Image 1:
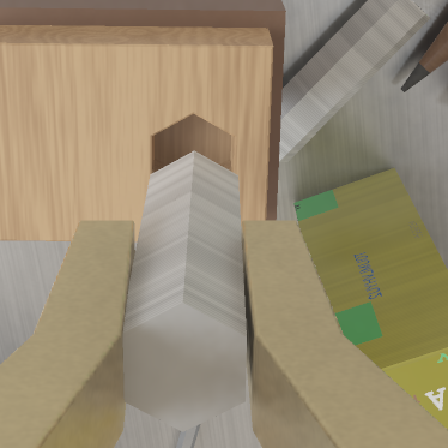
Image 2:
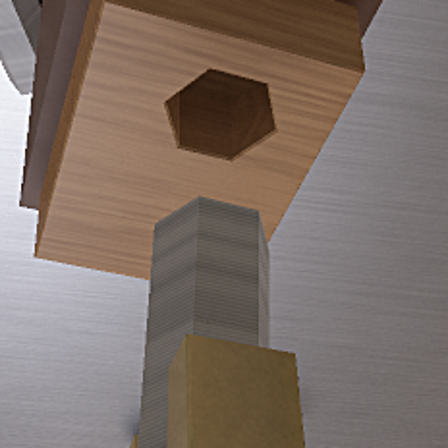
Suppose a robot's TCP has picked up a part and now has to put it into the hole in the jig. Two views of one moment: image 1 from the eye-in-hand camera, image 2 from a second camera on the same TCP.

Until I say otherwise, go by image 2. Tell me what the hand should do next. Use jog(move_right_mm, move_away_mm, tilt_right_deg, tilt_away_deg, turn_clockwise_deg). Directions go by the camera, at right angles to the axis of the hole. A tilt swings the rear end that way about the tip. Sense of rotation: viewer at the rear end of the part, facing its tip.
jog(1.6, 0.7, 3, -1, 1)
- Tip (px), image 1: (194, 199)
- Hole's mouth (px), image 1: (193, 159)
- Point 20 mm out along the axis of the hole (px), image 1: (193, 203)
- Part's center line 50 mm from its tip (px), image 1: (183, 355)
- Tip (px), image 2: (212, 237)
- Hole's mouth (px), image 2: (221, 117)
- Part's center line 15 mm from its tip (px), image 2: (209, 334)
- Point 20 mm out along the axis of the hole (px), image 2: (225, 224)
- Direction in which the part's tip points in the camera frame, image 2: [0.03, -0.87, 0.50]
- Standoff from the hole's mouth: 23 mm
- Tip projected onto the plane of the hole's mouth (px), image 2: (209, 113)
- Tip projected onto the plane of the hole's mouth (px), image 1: (193, 149)
